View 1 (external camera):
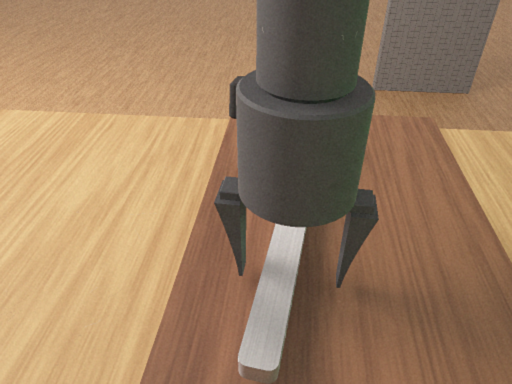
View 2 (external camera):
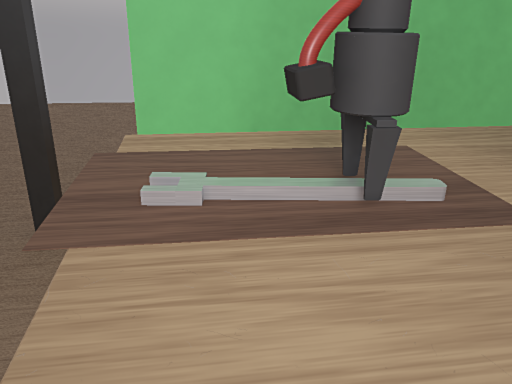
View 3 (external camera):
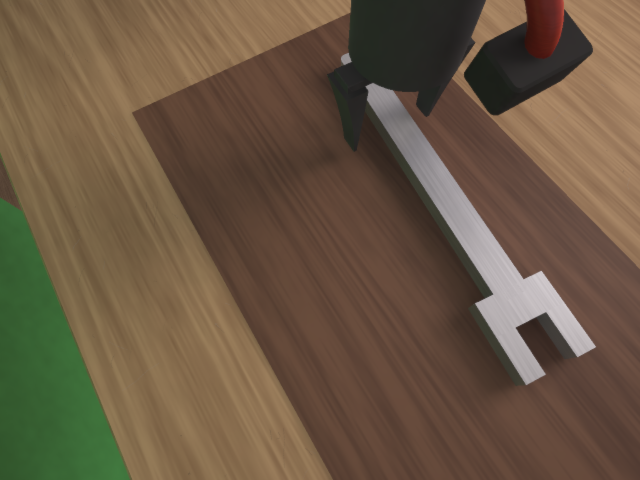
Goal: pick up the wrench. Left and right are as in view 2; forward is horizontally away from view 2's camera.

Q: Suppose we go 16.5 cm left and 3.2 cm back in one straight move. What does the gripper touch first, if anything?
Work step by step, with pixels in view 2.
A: Path of the gripper's tip: [360, 186] to [177, 197]
Height above the table: 0.6 cm to 0.6 cm
After 13.6 cm, a finger hits the wrench at [205, 175].
Answer: The wrench
